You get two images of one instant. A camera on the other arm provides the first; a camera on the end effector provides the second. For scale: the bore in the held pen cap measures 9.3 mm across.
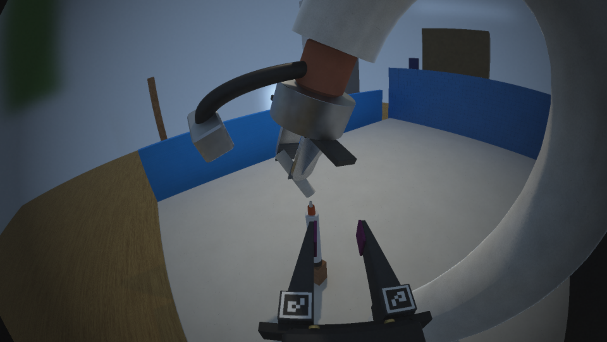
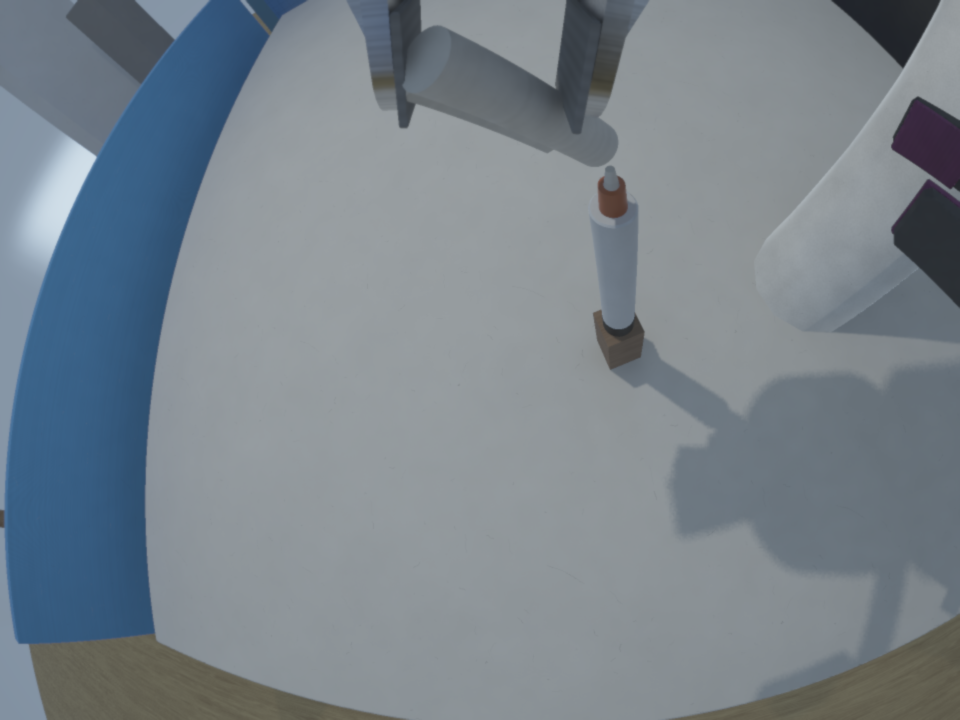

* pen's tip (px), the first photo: (310, 201)
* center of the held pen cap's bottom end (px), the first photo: (310, 194)
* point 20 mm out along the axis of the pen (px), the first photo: (309, 185)
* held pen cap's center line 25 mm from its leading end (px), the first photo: (296, 175)
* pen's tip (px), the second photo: (610, 169)
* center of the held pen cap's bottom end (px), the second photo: (596, 144)
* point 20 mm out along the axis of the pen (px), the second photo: (603, 111)
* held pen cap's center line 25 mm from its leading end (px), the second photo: (538, 111)
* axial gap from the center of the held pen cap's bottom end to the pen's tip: 6.9 mm
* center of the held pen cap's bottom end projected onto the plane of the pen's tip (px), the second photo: (599, 162)
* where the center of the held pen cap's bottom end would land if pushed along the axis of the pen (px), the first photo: (311, 199)
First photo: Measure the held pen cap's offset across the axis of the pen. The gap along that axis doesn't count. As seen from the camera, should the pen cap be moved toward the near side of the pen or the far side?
near
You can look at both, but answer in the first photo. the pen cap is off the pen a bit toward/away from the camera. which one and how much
away, 3.4 mm
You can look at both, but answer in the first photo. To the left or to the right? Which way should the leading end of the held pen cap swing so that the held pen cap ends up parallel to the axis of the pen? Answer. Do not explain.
left
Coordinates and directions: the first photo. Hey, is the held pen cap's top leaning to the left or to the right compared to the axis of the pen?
left
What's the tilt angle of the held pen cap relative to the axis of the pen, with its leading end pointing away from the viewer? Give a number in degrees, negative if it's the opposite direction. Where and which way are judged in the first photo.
-15
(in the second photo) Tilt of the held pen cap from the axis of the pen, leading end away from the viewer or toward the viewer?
away
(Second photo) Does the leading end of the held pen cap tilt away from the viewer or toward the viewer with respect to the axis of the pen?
away
